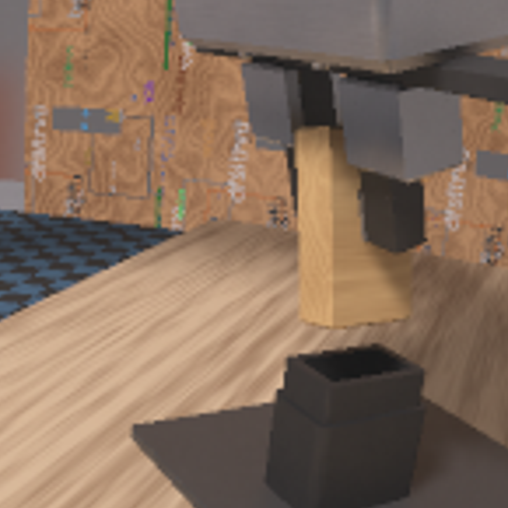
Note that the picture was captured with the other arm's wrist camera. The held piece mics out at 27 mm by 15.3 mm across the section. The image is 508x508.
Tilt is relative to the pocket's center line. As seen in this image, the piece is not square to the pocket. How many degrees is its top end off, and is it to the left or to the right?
8 degrees, to the left
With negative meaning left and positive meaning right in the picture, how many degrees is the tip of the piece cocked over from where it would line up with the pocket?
8°
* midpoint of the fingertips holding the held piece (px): (356, 228)
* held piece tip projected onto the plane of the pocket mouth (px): (350, 365)
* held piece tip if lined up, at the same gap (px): (362, 320)
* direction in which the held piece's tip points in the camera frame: [0.04, 0.98, 0.17]
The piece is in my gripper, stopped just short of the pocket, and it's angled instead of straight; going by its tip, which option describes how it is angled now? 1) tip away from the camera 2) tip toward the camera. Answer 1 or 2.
2
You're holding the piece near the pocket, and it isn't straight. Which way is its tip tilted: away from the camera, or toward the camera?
toward
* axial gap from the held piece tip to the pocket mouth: 13.0 mm
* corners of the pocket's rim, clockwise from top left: (299, 359), (377, 347), (413, 368), (333, 382)
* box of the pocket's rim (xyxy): [299, 347, 413, 382]
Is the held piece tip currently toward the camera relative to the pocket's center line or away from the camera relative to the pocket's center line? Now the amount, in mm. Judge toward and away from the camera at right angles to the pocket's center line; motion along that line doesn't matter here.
Can't tell exactly from this view: somewhere between 8.0 mm toward and 4.0 mm away. I'd look again from closer, or from another side.
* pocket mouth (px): (356, 364)
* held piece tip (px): (356, 321)
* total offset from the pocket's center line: 2.3 mm
